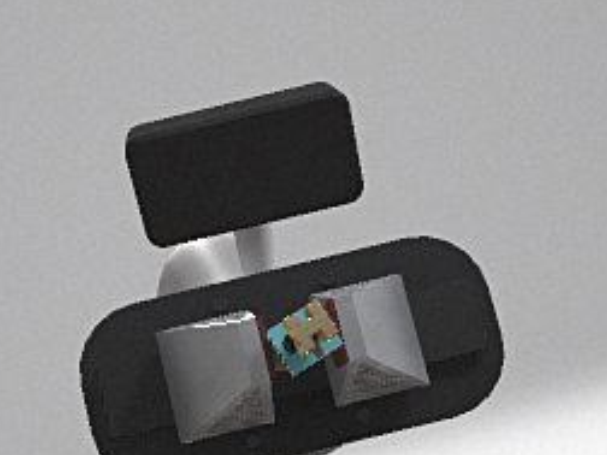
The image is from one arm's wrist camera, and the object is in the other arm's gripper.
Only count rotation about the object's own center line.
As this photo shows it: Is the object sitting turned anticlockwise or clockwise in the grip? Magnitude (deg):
19° anticlockwise
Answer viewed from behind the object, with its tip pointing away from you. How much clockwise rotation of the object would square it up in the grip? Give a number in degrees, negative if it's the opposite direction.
-19
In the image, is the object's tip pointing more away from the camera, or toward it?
toward
